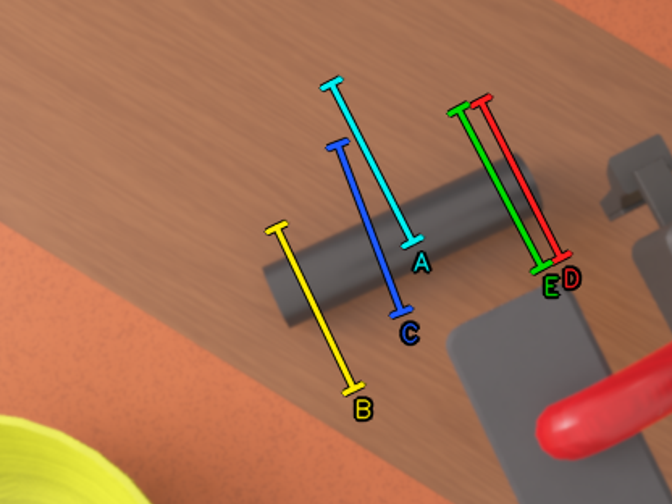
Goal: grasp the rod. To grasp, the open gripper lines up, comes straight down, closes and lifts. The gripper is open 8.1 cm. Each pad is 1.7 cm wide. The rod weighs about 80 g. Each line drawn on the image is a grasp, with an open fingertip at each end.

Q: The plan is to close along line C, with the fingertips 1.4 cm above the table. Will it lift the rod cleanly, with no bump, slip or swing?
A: Yes.
